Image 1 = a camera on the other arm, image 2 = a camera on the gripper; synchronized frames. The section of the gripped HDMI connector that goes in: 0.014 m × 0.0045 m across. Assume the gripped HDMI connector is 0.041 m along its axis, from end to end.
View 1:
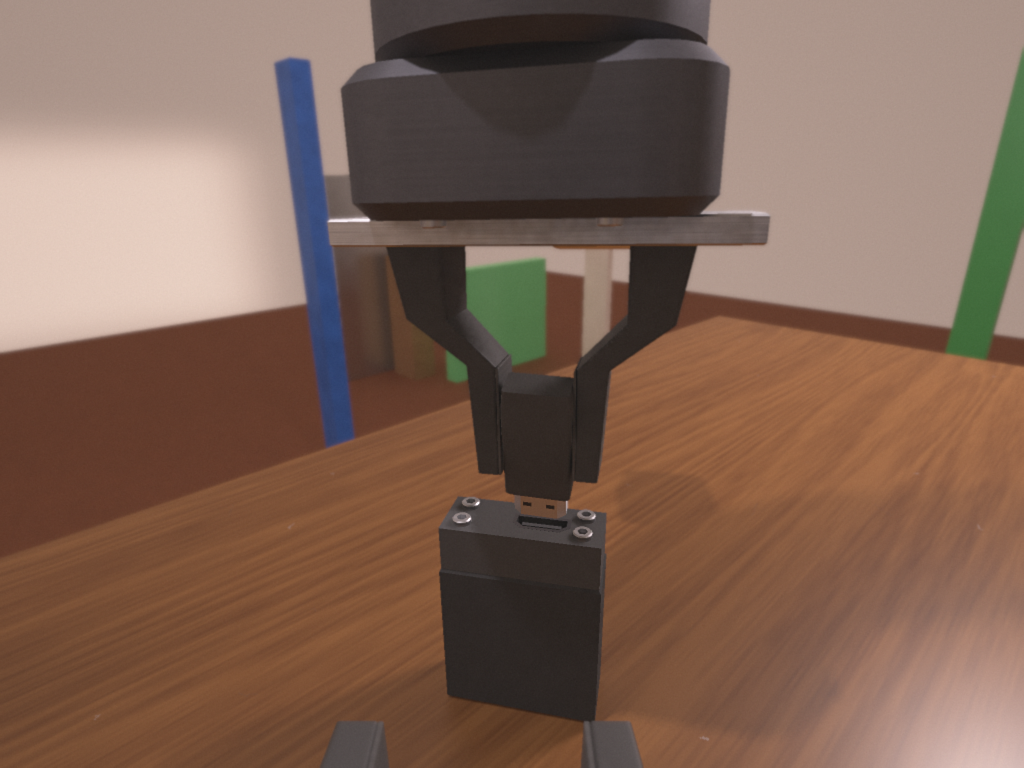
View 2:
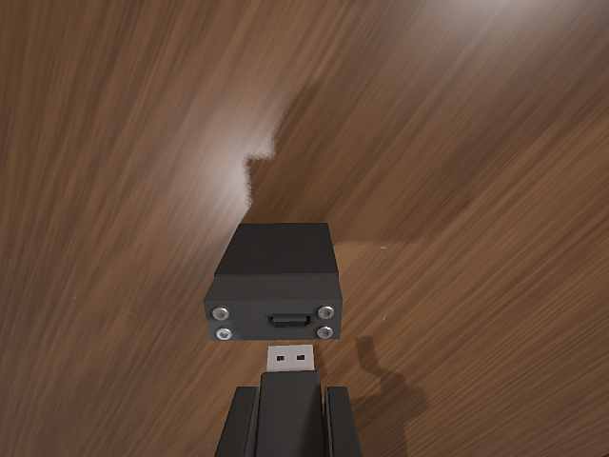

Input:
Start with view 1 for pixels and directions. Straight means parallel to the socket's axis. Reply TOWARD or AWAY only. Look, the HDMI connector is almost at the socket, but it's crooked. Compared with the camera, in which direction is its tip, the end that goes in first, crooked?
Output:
AWAY

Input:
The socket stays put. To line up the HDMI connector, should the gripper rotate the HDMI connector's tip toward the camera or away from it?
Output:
Rotate the tip 14° toward the camera.

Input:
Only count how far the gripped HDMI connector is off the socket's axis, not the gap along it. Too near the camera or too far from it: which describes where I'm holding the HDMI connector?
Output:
Too near the camera.

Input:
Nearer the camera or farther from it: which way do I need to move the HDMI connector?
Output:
Farther from it.
